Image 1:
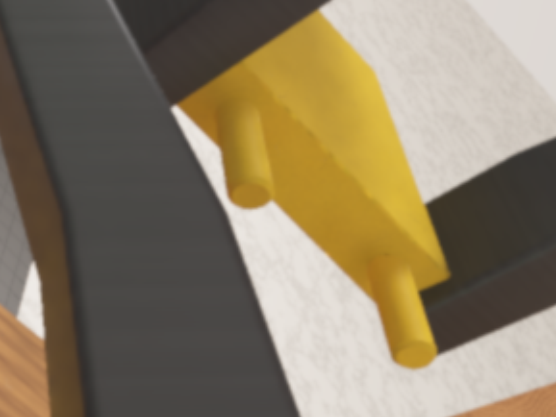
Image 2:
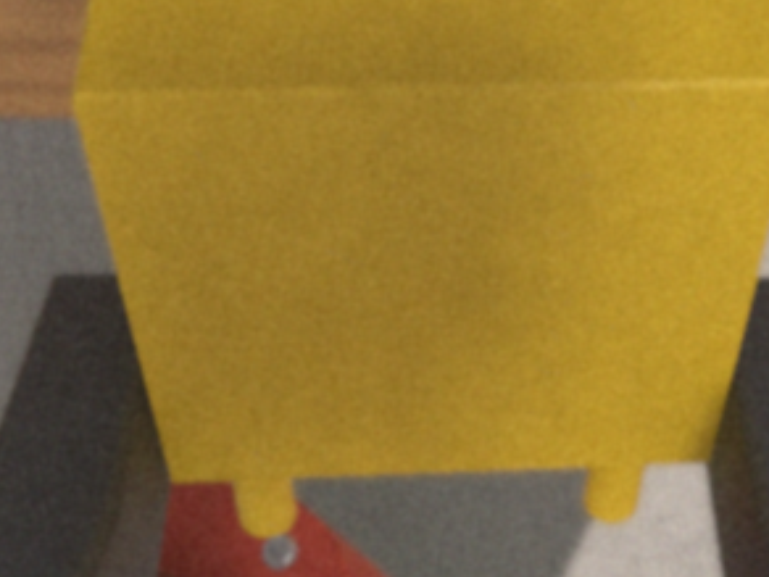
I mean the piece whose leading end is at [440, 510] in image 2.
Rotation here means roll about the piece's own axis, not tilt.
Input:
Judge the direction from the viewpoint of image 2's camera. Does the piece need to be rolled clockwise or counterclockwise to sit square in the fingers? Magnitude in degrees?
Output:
Clockwise, 3°
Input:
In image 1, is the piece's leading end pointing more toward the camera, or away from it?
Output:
Toward
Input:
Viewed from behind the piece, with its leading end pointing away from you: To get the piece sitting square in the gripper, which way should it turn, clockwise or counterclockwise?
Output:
Clockwise
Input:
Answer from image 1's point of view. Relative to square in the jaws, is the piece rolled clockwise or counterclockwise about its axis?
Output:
Clockwise
